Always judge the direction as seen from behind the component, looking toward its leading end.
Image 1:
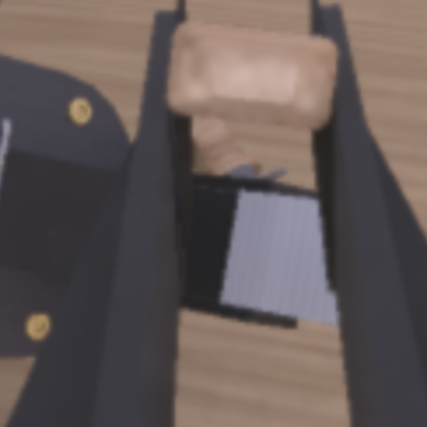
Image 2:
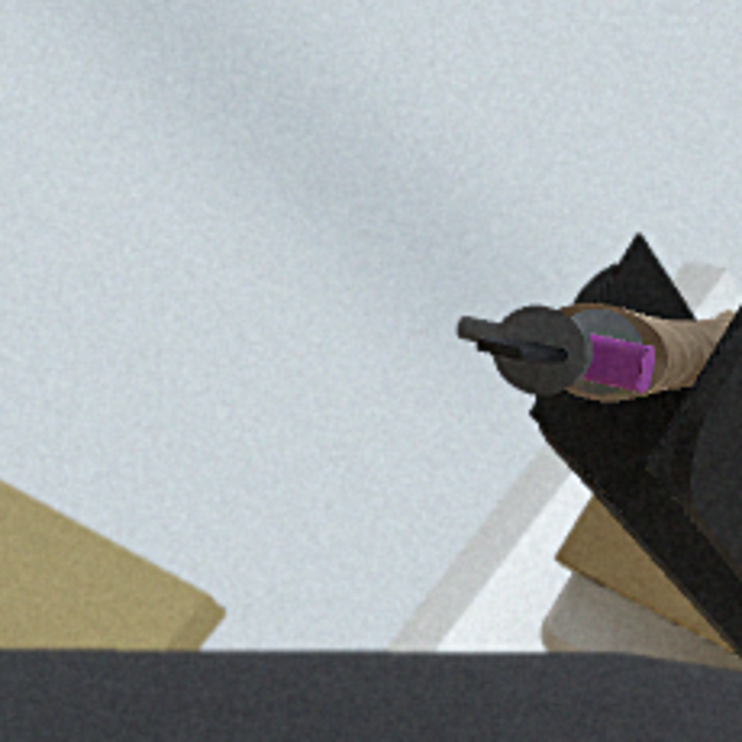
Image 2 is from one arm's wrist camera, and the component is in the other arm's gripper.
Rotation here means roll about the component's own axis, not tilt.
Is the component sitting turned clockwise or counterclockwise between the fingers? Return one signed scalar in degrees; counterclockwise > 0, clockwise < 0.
-9
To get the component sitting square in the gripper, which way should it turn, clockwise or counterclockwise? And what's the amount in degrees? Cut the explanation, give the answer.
counterclockwise, 9°
